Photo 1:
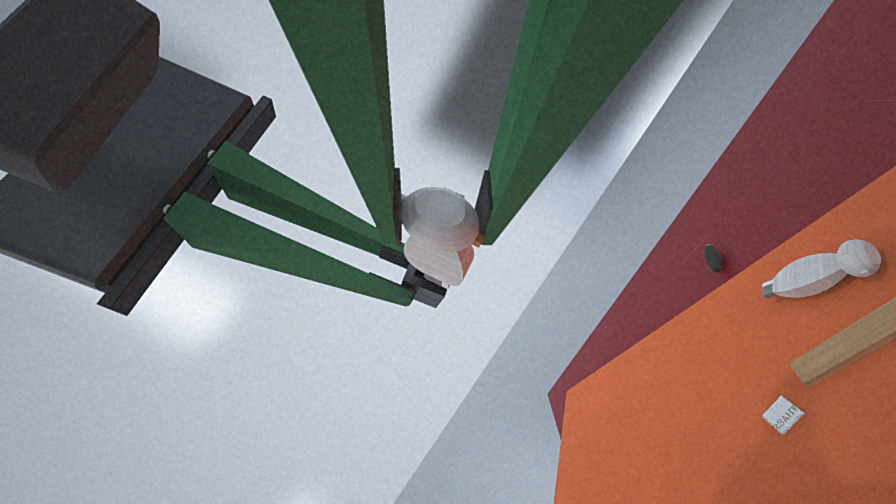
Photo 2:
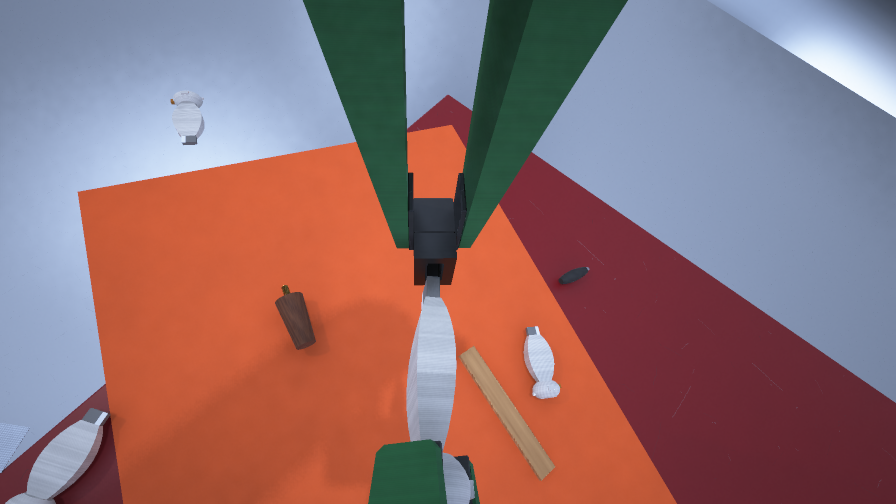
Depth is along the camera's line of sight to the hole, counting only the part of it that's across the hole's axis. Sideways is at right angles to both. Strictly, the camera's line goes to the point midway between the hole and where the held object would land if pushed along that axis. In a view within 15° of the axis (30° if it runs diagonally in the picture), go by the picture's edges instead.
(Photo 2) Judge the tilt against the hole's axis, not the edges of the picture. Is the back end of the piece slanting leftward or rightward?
It slants leftward.
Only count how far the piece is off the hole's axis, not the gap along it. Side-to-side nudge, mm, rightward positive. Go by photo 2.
1.4 mm
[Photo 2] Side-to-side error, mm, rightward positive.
-1.4 mm
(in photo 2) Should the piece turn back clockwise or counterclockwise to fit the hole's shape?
counterclockwise
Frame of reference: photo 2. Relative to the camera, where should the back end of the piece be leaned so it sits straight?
Away from the camera
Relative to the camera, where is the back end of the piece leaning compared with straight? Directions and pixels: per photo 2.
Toward the camera
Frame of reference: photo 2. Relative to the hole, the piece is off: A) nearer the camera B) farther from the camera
B
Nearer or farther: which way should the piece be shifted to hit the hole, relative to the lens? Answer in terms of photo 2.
Nearer
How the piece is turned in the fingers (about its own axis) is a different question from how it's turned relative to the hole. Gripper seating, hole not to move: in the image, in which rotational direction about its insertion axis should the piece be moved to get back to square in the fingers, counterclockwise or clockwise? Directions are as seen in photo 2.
Counterclockwise
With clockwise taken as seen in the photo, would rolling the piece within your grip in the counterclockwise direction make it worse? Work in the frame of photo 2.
No
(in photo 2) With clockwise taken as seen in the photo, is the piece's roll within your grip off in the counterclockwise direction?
No
